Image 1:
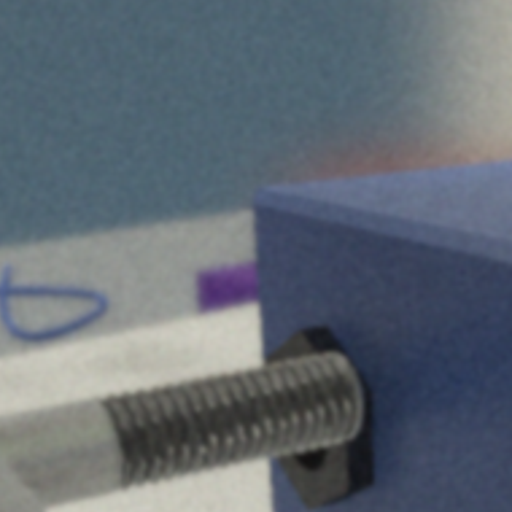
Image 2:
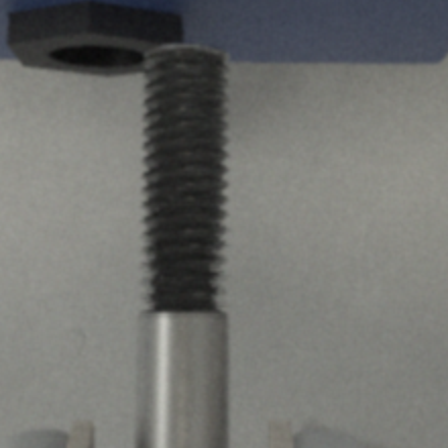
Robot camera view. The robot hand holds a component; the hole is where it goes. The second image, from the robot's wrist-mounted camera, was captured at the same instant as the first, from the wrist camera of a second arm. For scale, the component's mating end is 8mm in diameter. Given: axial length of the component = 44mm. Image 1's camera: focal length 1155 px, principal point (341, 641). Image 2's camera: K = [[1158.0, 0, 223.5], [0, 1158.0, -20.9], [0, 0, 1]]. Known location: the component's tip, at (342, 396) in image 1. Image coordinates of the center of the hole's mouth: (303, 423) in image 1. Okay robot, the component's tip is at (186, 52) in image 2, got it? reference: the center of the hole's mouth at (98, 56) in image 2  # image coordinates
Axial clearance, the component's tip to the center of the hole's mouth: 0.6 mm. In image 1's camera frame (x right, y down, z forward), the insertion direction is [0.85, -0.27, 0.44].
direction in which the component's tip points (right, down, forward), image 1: [0.85, -0.27, 0.45]
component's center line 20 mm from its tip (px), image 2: (183, 281)
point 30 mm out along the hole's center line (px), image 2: (84, 393)
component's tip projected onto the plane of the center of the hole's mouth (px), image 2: (187, 45)
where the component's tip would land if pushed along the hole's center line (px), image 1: (348, 394)

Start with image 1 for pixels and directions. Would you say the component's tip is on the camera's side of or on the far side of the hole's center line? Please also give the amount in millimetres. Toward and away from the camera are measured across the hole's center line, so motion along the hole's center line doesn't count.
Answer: 9.7 mm to the camera's side

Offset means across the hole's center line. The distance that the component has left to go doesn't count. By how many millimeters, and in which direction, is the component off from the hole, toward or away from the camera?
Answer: 9.7 mm toward the camera

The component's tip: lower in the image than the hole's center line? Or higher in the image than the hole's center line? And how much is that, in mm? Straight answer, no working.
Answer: 1.7 mm higher

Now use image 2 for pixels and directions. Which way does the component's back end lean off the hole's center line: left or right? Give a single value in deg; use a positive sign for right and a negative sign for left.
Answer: 0
